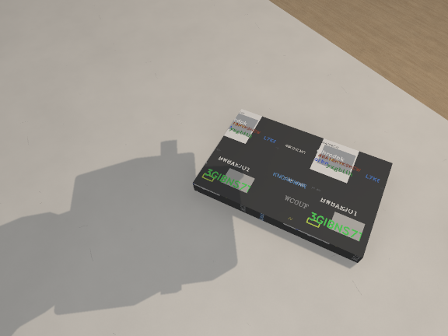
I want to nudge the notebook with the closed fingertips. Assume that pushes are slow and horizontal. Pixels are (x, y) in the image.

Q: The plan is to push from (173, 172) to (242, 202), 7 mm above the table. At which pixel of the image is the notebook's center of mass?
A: (292, 176)

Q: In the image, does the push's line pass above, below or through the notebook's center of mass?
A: Below it

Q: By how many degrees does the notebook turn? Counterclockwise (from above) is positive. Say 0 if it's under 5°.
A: 18
